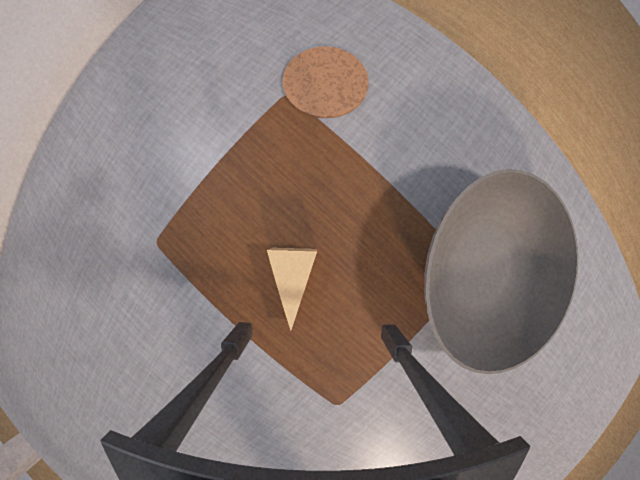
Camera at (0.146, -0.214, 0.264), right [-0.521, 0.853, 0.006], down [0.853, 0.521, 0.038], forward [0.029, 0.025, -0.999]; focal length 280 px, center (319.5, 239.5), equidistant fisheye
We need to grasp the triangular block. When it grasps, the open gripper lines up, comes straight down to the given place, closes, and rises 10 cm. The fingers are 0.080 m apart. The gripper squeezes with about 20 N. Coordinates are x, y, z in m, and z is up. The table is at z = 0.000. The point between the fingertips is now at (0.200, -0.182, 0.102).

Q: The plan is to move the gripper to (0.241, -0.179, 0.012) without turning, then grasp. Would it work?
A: No.

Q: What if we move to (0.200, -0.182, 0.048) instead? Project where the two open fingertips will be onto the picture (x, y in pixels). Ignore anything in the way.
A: (267, 306) and (366, 308)

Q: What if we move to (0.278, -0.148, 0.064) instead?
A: (256, 403) and (350, 406)

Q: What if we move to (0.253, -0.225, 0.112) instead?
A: (161, 357) and (276, 372)

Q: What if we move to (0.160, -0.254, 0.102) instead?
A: (188, 214) and (316, 214)

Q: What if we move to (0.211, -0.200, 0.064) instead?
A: (237, 310) and (343, 314)

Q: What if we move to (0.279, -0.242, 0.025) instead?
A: (182, 330) and (260, 338)

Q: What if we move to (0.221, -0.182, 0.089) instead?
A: (243, 346) and (359, 349)

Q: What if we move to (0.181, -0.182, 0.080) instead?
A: (272, 296) and (389, 297)
